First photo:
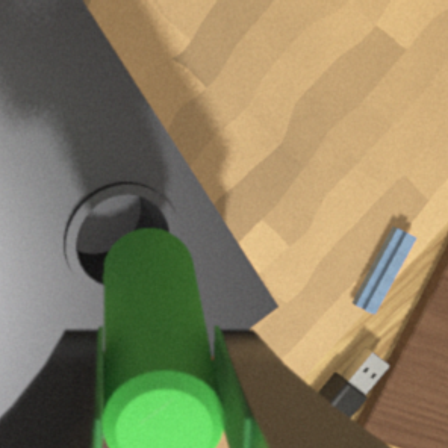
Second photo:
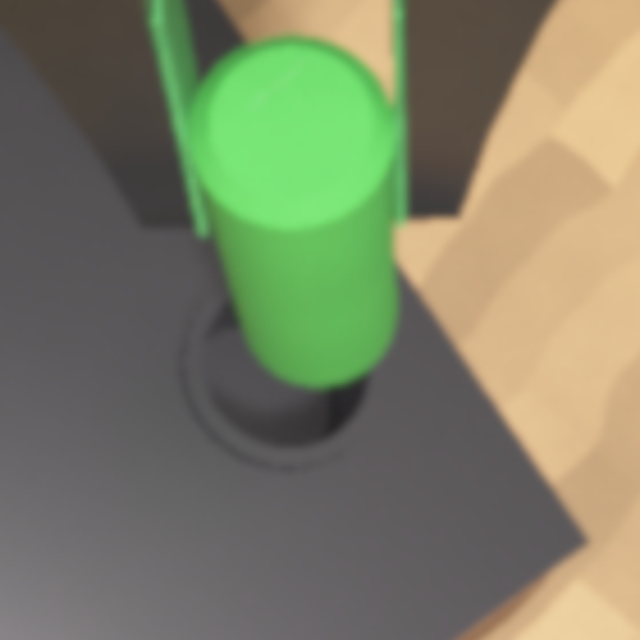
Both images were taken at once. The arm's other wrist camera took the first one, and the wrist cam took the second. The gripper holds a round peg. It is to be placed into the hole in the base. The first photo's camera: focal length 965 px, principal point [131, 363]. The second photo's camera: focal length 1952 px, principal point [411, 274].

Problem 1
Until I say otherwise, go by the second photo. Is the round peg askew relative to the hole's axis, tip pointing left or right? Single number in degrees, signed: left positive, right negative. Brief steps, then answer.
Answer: Tip at [319, 314]
50 mm back along its center line: [298, 171]
If it were straight, that would be at [443, 171]
The difference has a component of 140.2 px left
At about 10.24 px/mm, that's 140.2 / 10.24 = 13.7 mm
Its back end leans asin(13.7 / 50) = 16° that way, so its tip points right
Answer: -16
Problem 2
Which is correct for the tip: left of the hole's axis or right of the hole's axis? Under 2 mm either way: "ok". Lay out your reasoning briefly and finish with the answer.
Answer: Tip at [319, 314], hole at [286, 364]
Gap along the axis ≈ 18.3 mm
Pushed straight in, it lands at [285, 354]
Its miss has a component of 1.0 px left
Scale that way ≈ 7.7 px/mm
Offset = 1.0 / 7.7 = 0.1 mm
Answer: ok
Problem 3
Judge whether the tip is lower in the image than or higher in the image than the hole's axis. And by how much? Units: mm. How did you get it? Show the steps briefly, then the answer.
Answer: Tip at [319, 314], hole at [286, 364]
Gap along the axis ≈ 18.3 mm
Pushed straight in, it lands at [285, 354]
Its miss has a component of 10.0 px up in the image
Scale that way ≈ 7.59 px/mm
Offset = 10.0 / 7.59 = 1.3 mm
Answer: Higher, 1.3 mm
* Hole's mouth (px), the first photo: [123, 242]
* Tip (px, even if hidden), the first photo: [148, 267]
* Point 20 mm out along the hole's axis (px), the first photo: [151, 276]
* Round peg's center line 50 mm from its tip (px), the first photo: [160, 388]
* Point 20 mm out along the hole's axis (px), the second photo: [324, 321]
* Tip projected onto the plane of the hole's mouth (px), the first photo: [123, 236]
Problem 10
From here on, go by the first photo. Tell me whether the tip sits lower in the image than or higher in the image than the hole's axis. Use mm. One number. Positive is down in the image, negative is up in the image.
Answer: -1.3
